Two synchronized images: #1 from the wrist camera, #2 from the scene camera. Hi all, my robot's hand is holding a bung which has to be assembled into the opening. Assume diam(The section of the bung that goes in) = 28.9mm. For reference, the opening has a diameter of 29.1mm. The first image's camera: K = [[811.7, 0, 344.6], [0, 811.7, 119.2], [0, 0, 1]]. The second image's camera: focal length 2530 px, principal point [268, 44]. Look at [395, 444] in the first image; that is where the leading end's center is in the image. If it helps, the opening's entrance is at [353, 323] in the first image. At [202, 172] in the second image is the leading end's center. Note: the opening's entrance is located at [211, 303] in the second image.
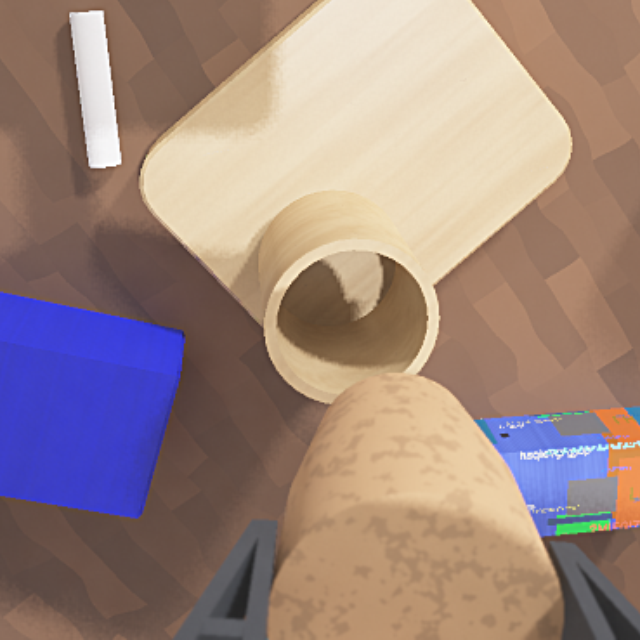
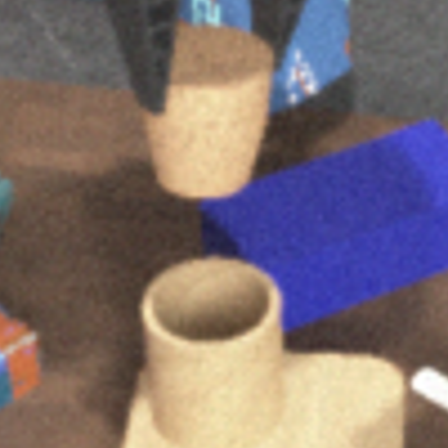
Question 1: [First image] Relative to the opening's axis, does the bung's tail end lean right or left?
Left
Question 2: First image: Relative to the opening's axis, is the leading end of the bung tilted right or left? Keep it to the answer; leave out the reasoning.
Right
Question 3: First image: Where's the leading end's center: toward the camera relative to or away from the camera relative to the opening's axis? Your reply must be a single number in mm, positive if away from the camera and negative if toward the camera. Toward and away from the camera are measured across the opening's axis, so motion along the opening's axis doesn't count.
0.0
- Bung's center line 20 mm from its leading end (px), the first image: [406, 545]
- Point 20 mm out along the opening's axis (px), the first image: [370, 374]
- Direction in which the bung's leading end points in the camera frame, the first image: [-0.01, -0.20, 0.98]
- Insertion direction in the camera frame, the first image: [-0.14, -0.17, 0.98]
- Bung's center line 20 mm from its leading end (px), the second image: [205, 98]
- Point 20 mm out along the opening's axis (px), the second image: [206, 239]
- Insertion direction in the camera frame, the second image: [0.04, 0.81, 0.58]
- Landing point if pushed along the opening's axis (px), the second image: [211, 303]
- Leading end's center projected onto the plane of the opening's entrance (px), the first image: [353, 323]
